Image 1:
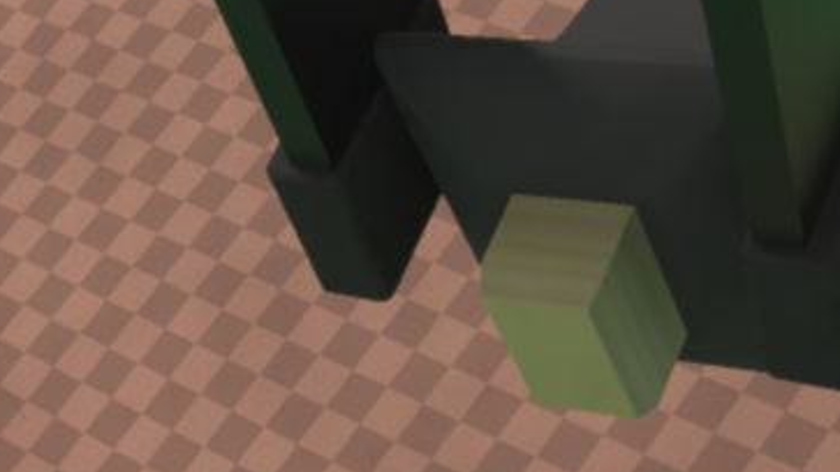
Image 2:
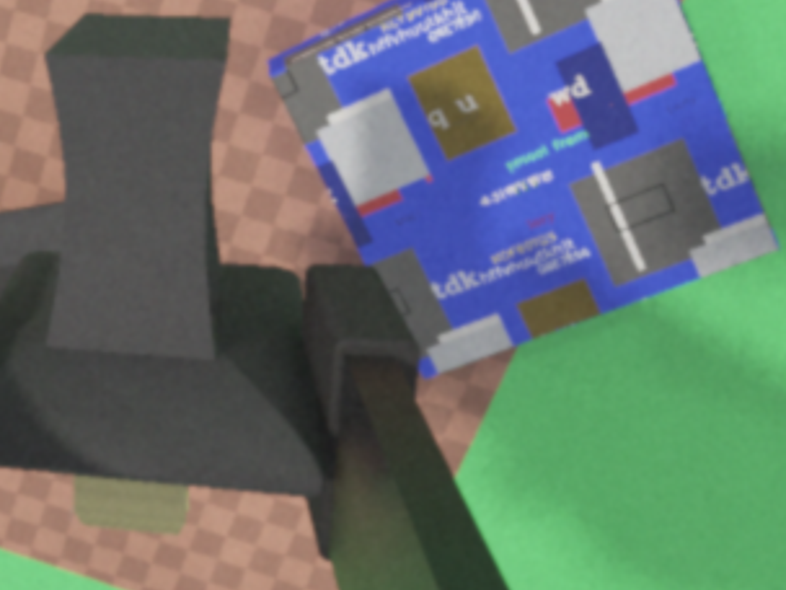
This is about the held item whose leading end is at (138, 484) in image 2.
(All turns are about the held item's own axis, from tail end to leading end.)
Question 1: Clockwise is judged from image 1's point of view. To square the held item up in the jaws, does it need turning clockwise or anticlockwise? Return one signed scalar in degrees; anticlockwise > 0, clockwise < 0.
-6
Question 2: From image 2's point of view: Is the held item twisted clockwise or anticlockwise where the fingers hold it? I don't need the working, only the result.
clockwise
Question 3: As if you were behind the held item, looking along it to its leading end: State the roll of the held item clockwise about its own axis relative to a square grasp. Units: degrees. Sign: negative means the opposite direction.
+6
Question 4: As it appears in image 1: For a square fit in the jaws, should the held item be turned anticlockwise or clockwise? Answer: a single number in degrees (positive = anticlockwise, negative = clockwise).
-6
